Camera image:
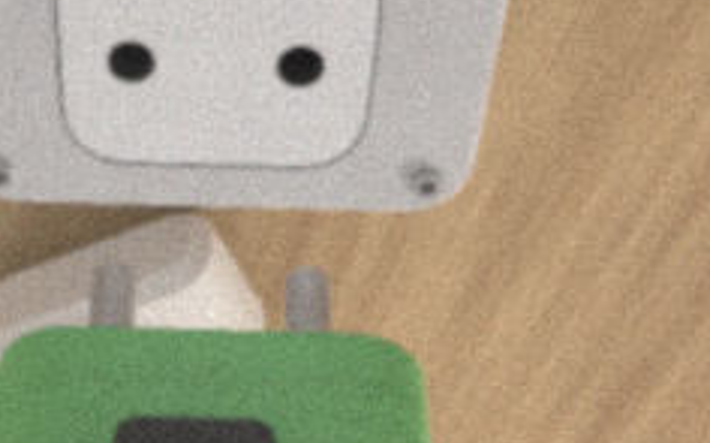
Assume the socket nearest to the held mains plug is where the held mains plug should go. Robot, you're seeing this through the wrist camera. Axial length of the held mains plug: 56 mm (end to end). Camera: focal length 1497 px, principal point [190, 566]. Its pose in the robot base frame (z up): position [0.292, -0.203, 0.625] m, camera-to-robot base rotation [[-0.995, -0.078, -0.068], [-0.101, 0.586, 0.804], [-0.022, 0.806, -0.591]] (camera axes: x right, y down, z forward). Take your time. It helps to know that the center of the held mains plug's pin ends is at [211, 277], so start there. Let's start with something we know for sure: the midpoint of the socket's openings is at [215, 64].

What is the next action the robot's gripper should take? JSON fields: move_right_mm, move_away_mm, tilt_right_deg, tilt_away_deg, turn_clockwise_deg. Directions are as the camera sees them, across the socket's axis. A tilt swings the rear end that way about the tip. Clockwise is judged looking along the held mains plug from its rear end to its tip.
{"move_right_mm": 0.0, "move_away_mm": 0.0, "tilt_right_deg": 0, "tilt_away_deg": 0, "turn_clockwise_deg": 0}
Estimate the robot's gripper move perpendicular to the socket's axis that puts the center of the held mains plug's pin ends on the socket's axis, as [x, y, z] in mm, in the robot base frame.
[0.0, 0.0, 0.0]
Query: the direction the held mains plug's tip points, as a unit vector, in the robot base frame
[0.00, 0.00, -1.00]
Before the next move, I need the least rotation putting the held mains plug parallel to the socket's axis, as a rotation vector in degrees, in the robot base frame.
[0, 0, 0]
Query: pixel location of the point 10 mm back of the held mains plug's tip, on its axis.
[210, 350]
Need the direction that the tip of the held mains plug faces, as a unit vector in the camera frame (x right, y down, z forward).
[0.02, -0.81, 0.59]
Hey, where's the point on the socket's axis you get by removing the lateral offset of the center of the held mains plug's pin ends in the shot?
[211, 277]
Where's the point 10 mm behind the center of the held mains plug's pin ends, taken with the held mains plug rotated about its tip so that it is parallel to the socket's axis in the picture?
[210, 350]
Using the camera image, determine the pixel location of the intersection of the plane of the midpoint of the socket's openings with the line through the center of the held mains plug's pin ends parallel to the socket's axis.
[215, 64]
